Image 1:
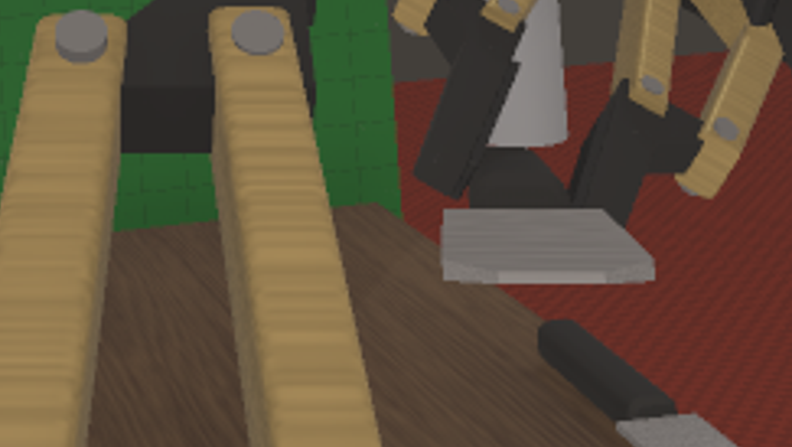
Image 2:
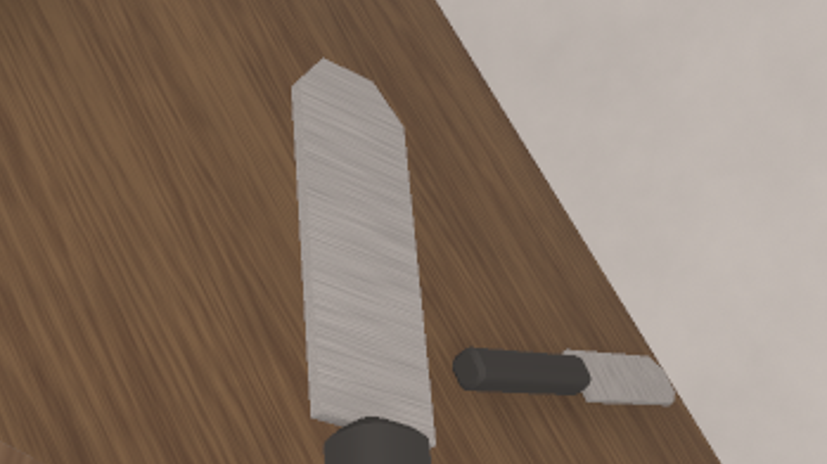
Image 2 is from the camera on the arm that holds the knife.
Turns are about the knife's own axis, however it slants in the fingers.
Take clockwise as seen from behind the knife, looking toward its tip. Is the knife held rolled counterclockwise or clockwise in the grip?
Clockwise
